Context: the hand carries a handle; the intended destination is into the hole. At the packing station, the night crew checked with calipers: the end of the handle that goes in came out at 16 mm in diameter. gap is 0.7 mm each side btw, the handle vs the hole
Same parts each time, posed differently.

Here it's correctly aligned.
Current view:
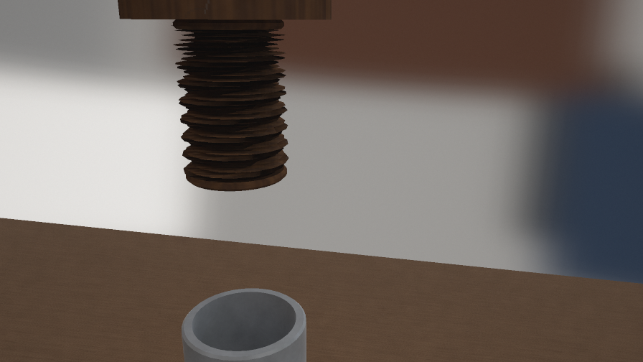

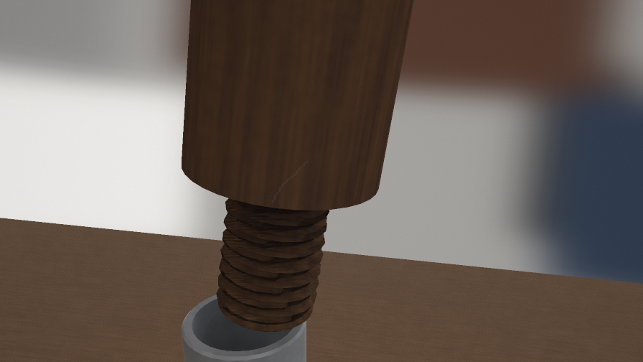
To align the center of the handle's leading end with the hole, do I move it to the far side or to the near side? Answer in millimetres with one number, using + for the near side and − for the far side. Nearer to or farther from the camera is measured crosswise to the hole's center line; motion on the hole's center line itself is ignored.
-3.3
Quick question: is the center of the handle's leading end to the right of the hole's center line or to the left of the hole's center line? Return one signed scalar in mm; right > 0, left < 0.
3.6
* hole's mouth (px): (244, 318)

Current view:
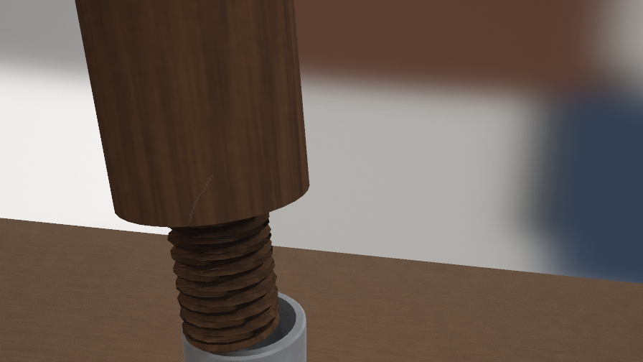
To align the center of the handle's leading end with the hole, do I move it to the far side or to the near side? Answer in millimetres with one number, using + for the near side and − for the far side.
-2.7
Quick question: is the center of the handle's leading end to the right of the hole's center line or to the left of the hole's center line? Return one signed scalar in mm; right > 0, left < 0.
-2.0
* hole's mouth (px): (244, 318)

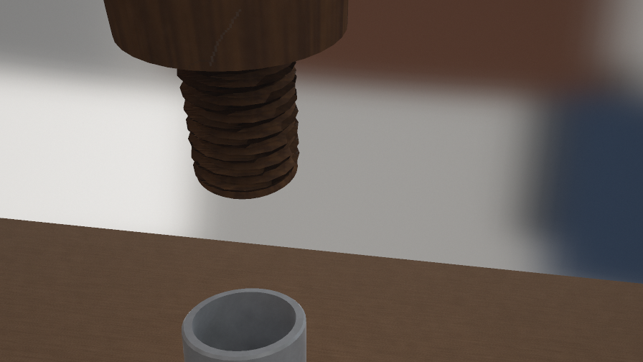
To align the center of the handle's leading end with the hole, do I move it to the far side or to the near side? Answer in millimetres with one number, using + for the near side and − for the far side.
-0.5
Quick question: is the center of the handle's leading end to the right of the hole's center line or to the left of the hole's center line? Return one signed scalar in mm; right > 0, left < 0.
1.6
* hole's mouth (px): (244, 318)

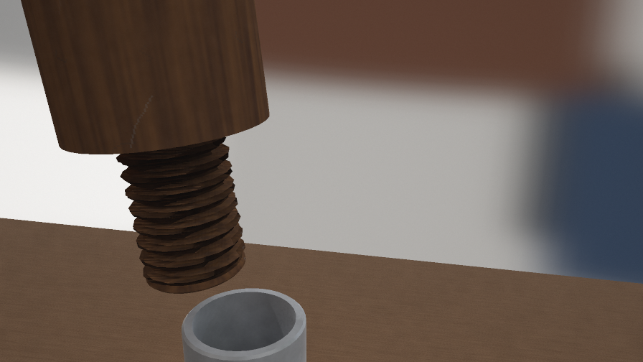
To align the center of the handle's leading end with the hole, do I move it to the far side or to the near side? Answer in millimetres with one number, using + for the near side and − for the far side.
-1.6
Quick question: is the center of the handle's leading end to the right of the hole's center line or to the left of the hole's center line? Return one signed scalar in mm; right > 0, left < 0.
-7.1
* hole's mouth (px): (244, 318)

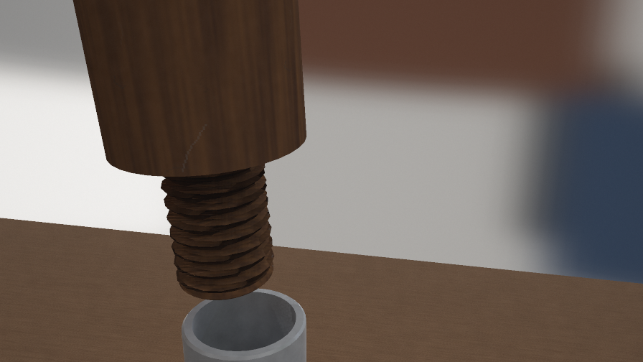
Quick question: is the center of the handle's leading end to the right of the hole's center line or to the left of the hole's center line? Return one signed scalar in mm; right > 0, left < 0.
-2.5
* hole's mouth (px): (244, 318)

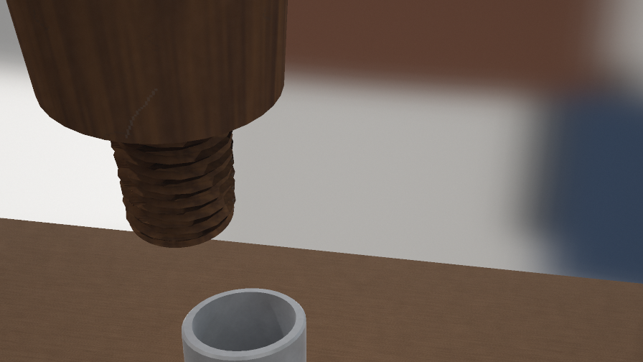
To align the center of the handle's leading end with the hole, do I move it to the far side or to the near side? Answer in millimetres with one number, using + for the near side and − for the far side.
-1.4
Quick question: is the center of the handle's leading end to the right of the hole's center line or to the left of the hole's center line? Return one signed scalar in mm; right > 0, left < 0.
-8.5
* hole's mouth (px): (244, 318)

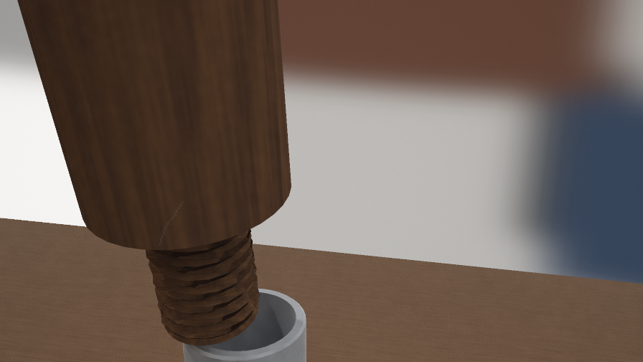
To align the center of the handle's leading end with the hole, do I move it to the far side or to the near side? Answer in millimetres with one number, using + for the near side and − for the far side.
-1.3
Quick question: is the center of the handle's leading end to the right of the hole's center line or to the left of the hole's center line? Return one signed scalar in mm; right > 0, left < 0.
-5.2
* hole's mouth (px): (244, 318)
